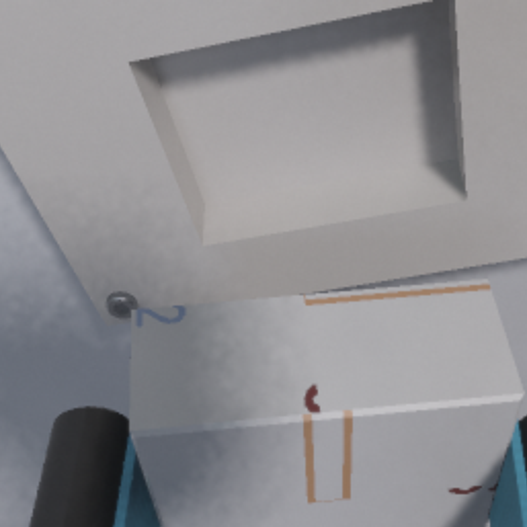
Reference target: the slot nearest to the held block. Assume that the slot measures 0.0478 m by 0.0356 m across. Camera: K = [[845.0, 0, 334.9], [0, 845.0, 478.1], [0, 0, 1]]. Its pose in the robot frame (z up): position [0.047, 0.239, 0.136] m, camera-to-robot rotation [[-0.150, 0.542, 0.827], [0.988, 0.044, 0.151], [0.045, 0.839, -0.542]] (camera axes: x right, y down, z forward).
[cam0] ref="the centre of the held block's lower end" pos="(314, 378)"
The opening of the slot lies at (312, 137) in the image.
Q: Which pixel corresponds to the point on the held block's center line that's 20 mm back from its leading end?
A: (330, 489)

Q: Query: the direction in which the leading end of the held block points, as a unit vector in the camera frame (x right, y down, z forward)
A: [-0.12, -0.82, 0.56]

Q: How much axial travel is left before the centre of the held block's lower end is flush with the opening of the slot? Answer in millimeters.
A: 39 mm

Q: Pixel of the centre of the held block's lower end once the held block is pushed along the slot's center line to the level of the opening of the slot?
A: (307, 206)

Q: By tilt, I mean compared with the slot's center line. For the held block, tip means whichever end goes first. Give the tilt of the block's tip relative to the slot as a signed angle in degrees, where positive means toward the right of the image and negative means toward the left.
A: -4°

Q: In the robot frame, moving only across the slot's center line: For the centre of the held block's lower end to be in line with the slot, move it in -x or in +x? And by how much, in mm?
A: -x, 14 mm

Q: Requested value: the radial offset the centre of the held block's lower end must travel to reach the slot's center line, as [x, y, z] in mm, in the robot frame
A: [-13.7, -0.9, 0.0]

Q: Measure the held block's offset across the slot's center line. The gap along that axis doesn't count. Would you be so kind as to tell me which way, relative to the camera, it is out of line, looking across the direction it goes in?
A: Away from the camera

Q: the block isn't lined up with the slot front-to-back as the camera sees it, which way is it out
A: back, away from the camera

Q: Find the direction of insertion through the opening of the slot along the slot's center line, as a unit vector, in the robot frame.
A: [0.00, 0.00, -1.00]

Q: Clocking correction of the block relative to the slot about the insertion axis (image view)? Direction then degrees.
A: CCW 10 deg

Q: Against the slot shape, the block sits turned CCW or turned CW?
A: CW

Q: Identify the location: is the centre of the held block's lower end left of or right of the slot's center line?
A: Left

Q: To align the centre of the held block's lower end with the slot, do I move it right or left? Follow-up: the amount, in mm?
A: Right, 1 mm
